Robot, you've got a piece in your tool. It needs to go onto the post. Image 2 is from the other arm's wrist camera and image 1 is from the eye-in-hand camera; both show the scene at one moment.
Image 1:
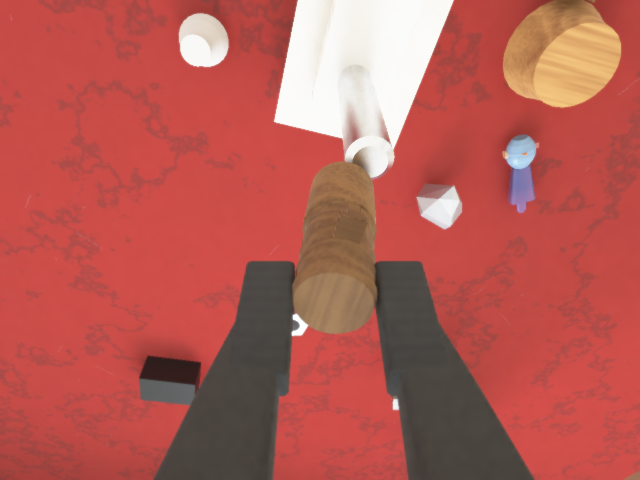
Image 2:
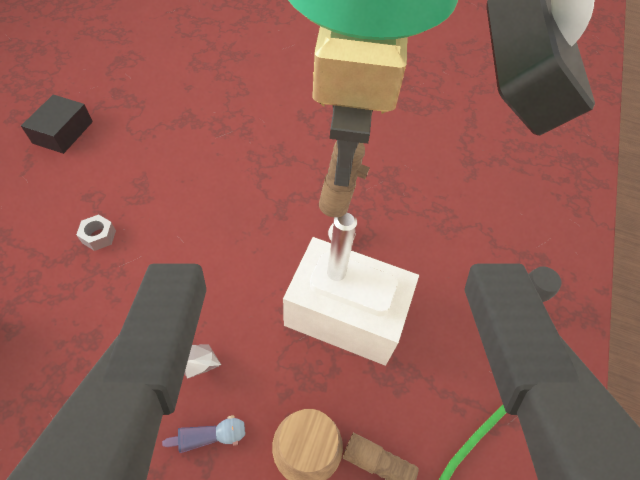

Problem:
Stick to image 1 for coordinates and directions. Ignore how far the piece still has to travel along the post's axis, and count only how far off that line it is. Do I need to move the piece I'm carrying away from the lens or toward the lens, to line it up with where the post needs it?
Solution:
I need to move it toward the lens.
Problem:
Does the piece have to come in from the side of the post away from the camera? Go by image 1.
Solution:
Yes
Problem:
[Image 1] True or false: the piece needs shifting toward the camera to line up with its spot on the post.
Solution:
True
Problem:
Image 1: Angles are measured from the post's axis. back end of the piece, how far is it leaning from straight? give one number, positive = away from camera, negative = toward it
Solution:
-6°
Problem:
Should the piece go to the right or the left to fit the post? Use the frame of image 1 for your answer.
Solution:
It should go to the right.
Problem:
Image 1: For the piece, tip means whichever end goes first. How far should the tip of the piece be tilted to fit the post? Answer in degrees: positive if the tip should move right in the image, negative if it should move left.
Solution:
-4°
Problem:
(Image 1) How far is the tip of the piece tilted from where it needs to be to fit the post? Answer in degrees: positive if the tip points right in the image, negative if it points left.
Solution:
+4°
